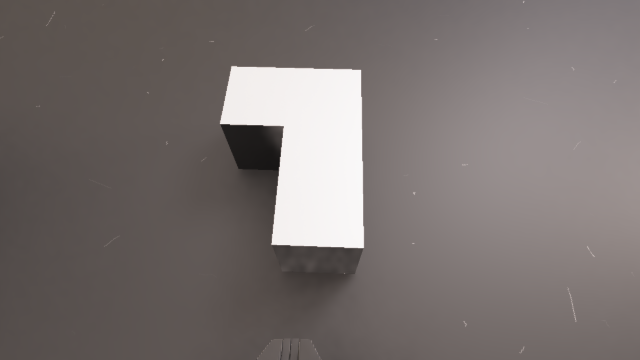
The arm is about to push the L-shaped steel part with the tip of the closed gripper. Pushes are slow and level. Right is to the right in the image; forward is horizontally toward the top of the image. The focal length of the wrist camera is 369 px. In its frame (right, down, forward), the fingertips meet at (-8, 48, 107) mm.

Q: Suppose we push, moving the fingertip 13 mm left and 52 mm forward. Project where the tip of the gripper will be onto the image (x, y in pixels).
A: (261, 184)

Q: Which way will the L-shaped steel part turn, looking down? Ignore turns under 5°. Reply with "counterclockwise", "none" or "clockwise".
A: clockwise

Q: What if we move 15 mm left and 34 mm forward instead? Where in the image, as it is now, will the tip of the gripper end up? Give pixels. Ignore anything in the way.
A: (250, 232)
